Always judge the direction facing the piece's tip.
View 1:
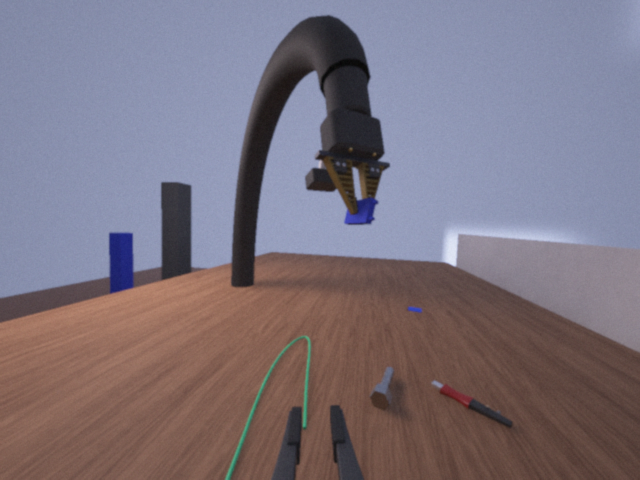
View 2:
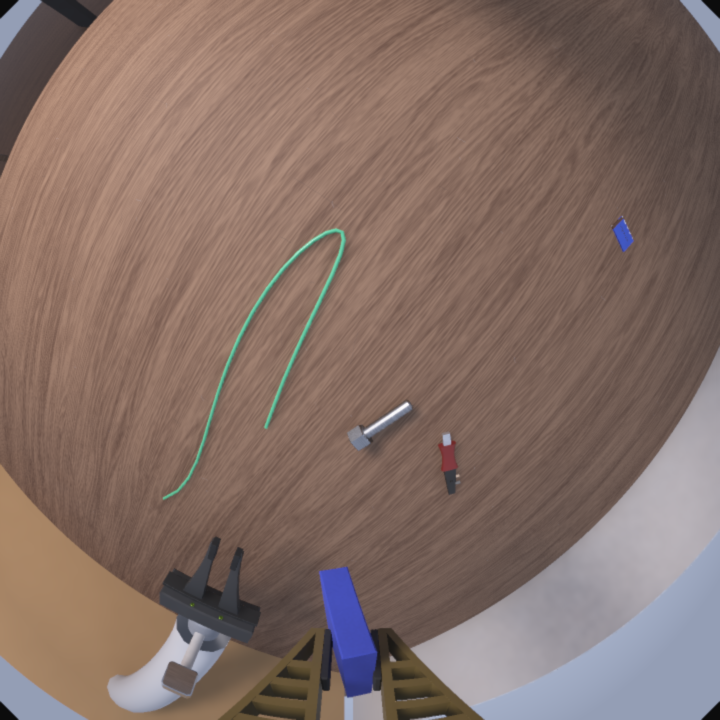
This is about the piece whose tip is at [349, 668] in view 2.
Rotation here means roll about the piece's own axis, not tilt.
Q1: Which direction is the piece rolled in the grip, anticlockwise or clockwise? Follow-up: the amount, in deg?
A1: Clockwise, 14°
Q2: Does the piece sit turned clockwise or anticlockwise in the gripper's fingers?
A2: Clockwise
